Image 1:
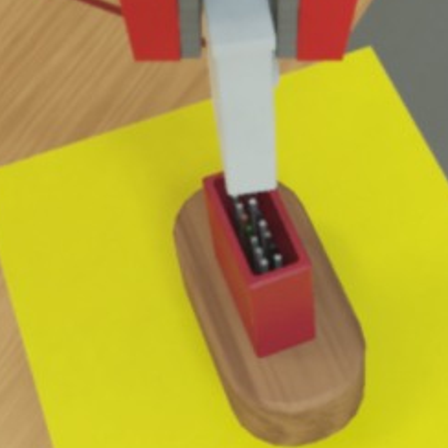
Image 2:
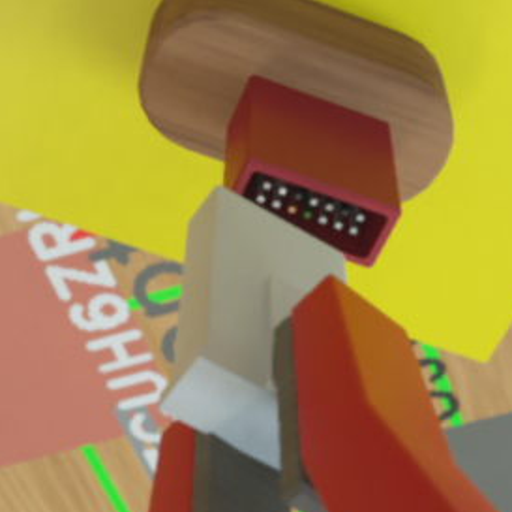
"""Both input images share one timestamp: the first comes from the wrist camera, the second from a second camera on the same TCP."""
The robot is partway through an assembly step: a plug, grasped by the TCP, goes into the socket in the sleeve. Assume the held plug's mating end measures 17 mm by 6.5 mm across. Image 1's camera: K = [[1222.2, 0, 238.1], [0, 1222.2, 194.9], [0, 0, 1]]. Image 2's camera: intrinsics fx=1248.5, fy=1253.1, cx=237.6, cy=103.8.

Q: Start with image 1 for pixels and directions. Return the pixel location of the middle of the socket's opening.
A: (255, 219)
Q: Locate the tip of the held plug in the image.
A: (243, 142)
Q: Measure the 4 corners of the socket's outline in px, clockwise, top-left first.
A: (211, 180), (256, 165), (301, 261), (253, 278)
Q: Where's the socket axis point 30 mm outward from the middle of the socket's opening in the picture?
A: (237, 79)
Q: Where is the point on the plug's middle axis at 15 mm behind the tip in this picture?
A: (238, 68)
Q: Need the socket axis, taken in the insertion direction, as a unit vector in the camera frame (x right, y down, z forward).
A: [0.08, 0.57, 0.82]
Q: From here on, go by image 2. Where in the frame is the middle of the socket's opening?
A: (310, 215)
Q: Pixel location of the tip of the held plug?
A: (266, 239)
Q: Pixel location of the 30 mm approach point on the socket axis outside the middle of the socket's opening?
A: (316, 391)
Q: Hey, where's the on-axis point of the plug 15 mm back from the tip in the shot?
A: (266, 324)
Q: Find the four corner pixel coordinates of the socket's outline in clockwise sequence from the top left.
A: (253, 169), (390, 216), (366, 260), (232, 214)
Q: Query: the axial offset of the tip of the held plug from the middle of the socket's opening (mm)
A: 9.7
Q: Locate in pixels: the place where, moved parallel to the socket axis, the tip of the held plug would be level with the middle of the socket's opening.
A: (267, 191)
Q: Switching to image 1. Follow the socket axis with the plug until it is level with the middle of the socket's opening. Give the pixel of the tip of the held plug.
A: (248, 183)
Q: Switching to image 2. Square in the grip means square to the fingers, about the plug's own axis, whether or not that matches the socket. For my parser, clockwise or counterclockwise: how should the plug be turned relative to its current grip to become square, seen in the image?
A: clockwise
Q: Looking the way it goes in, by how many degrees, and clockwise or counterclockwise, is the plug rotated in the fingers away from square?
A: It's rotated 8.1° counterclockwise away from square.
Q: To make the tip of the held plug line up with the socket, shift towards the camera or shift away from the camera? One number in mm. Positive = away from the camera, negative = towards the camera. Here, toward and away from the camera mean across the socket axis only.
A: 3.5
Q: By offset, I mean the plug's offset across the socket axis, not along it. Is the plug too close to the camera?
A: Yes.
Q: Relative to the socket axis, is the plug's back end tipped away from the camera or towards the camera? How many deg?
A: 1.7° towards
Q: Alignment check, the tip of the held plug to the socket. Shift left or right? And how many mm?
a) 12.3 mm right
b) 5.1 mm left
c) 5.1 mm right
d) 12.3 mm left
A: c
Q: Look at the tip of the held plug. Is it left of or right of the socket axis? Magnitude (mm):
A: 5.1 mm left
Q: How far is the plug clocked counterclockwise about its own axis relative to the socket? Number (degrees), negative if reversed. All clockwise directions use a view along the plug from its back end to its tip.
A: -11.5
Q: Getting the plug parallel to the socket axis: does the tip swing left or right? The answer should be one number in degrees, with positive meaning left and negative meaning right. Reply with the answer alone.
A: -0.8
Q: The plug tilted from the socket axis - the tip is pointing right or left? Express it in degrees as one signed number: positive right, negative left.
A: -0.8
